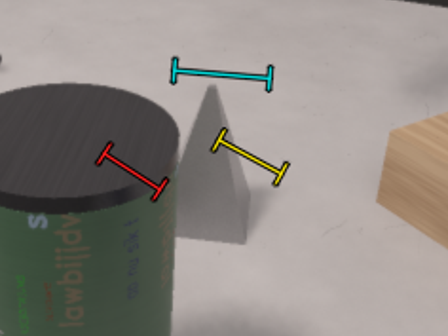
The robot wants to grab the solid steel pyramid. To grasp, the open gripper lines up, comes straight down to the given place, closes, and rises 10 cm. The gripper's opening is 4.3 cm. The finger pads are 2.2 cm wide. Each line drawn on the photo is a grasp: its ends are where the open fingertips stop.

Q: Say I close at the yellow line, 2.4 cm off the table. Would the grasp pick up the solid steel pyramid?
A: No
